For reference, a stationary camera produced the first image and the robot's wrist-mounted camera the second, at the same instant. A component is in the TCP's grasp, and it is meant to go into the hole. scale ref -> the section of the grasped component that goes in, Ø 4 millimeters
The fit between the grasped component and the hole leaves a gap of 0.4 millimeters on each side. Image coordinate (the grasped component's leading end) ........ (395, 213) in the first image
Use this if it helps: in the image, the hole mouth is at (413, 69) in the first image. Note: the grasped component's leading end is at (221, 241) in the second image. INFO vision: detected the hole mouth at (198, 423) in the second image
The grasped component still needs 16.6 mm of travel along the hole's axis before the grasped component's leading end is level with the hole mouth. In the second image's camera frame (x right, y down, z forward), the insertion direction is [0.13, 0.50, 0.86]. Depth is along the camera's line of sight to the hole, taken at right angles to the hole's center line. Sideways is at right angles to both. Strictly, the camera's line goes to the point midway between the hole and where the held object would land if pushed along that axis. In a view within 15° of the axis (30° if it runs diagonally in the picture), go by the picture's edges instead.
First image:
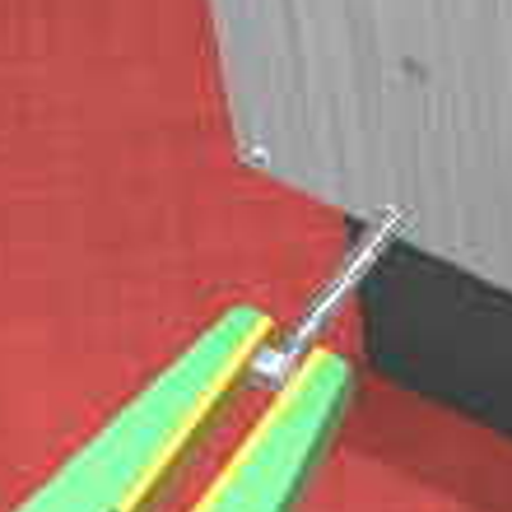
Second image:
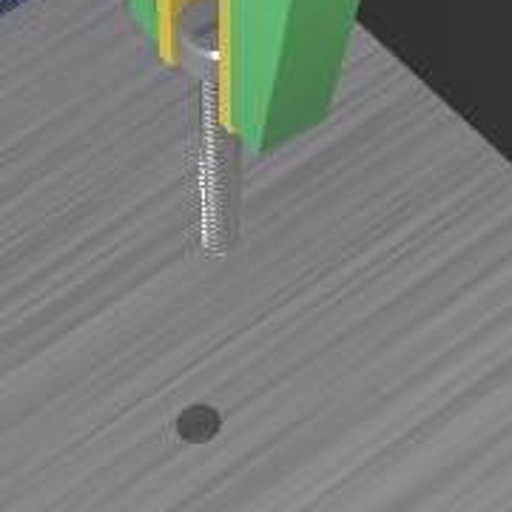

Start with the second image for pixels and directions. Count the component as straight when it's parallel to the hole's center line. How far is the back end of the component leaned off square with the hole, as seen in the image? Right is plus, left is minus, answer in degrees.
7°

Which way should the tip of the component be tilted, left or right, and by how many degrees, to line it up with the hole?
Right, 7 degrees

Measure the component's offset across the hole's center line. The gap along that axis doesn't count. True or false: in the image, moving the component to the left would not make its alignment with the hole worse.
True

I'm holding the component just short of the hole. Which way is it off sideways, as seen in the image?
Right.

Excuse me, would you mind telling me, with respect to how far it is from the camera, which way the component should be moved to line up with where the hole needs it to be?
Nearer the camera

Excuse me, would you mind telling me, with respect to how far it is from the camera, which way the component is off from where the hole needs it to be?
Too far from the camera
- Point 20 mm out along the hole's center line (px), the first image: (338, 169)
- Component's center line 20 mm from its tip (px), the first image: (315, 320)
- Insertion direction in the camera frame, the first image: [0.49, -0.76, 0.43]
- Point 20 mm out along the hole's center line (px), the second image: (169, 322)
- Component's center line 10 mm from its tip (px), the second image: (221, 179)
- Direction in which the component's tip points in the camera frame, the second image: [0.00, 0.52, 0.85]
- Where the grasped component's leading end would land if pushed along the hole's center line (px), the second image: (241, 329)
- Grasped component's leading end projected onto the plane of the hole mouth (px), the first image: (456, 131)
